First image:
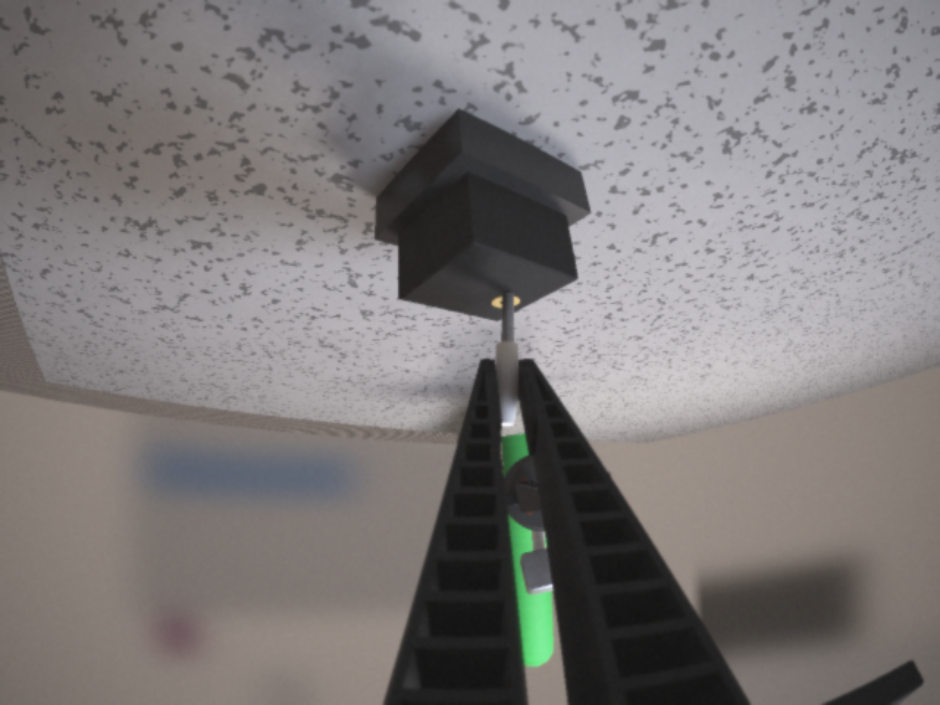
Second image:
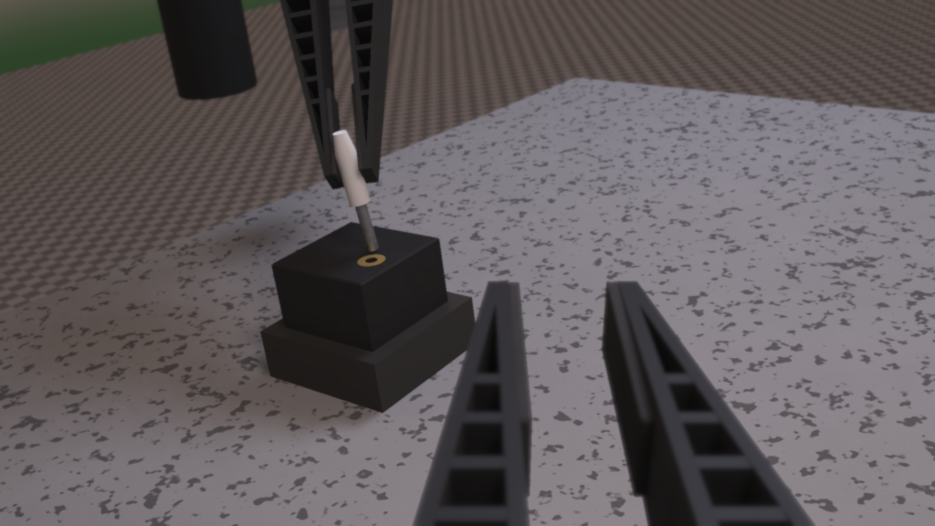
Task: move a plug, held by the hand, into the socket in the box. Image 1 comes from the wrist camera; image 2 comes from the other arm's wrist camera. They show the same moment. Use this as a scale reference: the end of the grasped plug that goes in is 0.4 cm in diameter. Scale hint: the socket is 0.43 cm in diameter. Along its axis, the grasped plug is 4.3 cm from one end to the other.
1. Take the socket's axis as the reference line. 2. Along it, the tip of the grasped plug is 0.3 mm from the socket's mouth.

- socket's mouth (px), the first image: (505, 301)
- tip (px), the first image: (508, 293)
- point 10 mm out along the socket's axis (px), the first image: (508, 329)
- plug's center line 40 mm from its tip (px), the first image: (505, 414)
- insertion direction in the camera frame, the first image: [-0.06, -0.95, 0.32]
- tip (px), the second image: (373, 250)
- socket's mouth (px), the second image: (371, 260)
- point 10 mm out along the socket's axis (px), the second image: (366, 233)
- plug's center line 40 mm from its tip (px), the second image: (342, 141)
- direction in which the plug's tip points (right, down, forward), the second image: [0.23, 0.90, 0.38]
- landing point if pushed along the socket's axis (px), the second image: (373, 251)
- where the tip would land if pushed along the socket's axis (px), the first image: (507, 292)
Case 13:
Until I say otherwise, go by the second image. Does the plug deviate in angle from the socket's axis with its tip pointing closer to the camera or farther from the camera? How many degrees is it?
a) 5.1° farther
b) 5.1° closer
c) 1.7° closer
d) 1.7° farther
c
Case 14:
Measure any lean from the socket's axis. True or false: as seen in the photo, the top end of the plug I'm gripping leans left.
True
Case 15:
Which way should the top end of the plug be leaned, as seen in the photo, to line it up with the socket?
Right
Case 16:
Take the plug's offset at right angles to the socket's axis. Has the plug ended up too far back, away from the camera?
Yes
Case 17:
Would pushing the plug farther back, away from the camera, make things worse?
Yes
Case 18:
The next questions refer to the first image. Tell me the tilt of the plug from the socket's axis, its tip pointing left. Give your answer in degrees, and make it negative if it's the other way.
-6.1
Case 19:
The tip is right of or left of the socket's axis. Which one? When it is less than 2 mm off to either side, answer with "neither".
neither
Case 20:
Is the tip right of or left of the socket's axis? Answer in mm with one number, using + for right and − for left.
1.0
